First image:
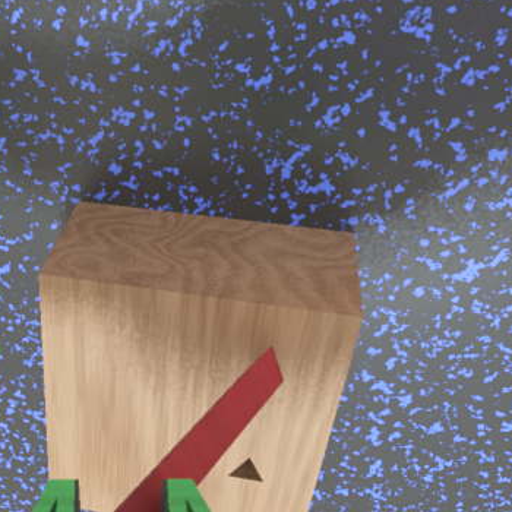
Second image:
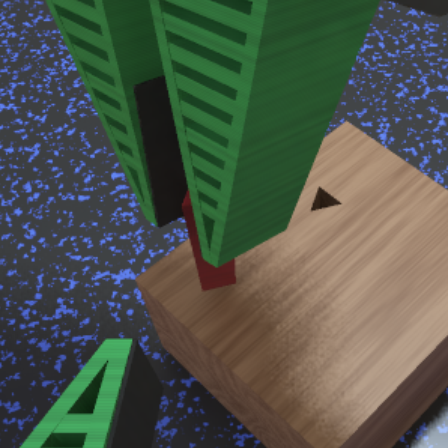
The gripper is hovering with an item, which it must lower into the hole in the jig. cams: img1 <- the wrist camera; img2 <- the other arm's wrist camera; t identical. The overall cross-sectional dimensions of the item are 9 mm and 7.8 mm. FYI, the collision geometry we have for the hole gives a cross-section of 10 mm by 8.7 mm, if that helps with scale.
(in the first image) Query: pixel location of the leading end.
(268, 364)
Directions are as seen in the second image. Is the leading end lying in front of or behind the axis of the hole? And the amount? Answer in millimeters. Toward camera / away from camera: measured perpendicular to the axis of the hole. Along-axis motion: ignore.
23.8 mm in front
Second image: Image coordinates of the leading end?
(217, 278)
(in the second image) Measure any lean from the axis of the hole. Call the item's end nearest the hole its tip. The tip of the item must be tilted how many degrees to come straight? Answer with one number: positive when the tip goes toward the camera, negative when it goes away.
+22°
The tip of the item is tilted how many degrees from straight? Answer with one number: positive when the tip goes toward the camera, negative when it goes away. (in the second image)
-22°
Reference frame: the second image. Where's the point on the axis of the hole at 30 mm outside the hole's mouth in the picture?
(319, 131)
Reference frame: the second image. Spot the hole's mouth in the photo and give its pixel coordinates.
(323, 200)
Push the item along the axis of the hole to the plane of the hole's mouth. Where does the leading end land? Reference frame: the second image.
(219, 284)
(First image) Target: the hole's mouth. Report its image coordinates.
(246, 471)
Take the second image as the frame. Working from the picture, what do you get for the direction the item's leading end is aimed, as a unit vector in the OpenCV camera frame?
[-0.19, 0.33, 0.93]
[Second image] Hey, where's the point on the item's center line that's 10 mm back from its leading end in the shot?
(216, 270)
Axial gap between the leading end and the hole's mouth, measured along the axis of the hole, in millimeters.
3.2 mm
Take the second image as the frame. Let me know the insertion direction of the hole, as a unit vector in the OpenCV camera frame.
[-0.04, 0.64, 0.77]
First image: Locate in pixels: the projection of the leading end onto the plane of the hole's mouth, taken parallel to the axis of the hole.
(269, 355)
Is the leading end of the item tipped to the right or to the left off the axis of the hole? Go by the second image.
Left
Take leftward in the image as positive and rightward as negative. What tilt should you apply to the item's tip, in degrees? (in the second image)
-4°
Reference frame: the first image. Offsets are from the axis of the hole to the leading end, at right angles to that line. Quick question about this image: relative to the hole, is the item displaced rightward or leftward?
It's displaced rightward.
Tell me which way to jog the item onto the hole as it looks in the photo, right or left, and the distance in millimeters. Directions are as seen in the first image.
Left, 3.2 millimeters
